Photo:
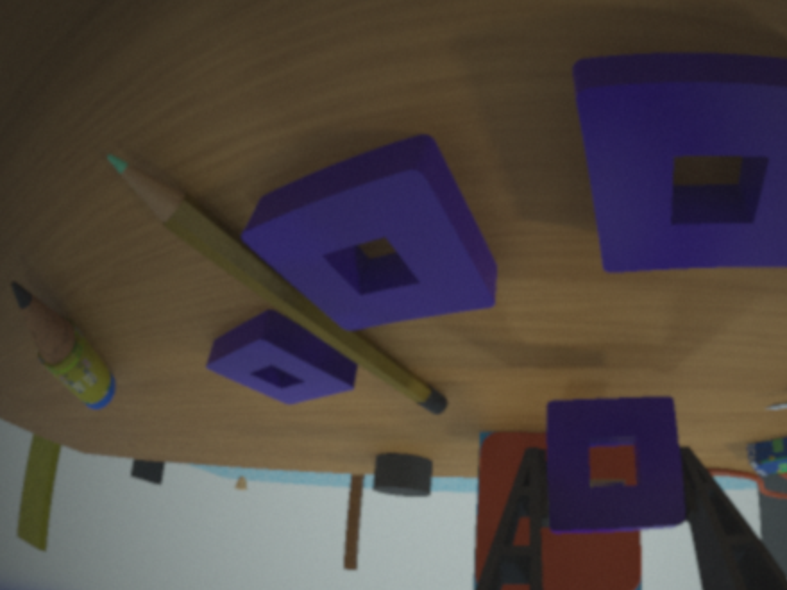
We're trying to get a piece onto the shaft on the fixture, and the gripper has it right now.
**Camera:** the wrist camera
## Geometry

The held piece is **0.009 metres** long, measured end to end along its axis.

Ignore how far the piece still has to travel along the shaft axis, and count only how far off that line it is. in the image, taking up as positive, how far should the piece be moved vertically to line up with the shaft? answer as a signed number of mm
-7 mm

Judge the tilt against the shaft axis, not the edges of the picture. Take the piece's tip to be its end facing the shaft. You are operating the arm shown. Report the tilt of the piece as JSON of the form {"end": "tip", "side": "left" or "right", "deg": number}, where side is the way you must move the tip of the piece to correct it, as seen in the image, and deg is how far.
{"end": "tip", "side": "left", "deg": 7}

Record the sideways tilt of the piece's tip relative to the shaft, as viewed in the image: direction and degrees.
Right, 7°
